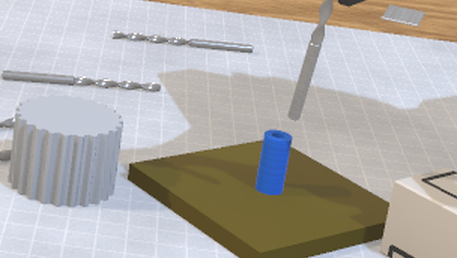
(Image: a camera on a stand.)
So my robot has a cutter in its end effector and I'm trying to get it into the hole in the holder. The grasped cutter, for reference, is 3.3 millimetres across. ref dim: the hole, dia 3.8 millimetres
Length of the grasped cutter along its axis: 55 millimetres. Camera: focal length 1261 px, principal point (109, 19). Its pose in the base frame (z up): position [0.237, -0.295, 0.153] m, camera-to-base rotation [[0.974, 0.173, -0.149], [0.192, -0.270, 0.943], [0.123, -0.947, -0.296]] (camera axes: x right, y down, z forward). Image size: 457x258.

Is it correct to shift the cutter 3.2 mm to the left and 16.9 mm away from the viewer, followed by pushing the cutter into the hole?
No. Swing the cutter's tail end 5° to the left and 16° away from the viewer, pivoting on its lower end. Then make that move, and push it straight in.
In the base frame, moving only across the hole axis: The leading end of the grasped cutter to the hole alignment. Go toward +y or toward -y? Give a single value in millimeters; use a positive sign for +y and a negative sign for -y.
16.9
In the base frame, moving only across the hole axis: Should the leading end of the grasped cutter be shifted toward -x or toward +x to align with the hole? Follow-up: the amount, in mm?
-x, 3.2 mm
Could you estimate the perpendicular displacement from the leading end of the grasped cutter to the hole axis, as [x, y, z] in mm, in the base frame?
[-3.2, 16.9, 0.0]
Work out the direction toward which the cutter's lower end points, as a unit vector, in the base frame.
[-0.09, 0.27, -0.96]
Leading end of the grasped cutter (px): (293, 117)
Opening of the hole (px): (278, 135)
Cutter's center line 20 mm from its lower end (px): (311, 57)
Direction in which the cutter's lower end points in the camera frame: [-0.15, 0.82, 0.55]
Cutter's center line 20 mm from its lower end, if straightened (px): (306, 47)
